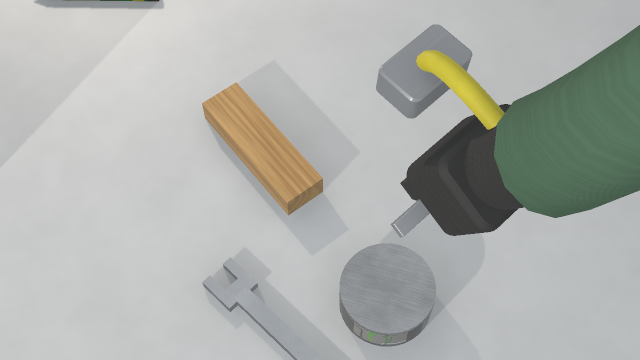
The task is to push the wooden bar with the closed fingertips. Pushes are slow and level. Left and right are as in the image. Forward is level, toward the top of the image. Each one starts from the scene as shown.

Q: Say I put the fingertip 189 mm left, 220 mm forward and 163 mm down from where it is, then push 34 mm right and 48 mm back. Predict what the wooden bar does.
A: It slides along with almost no turn.

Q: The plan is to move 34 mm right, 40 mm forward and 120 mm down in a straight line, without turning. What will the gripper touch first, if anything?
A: Nothing

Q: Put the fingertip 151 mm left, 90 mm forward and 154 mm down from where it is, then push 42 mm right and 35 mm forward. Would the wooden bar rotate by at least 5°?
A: Yes
